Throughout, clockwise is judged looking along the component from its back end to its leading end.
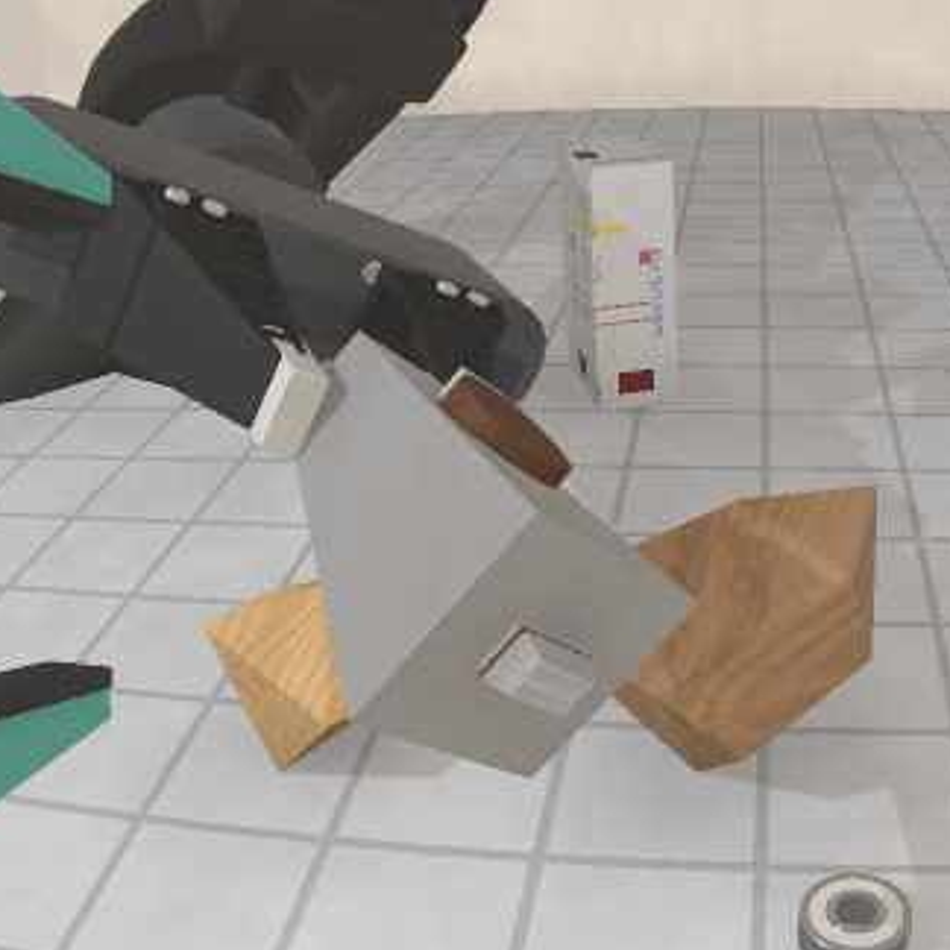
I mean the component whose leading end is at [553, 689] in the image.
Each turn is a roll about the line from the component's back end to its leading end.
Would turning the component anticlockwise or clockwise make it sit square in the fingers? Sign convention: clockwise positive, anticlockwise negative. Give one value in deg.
14
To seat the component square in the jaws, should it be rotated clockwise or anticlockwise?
Clockwise
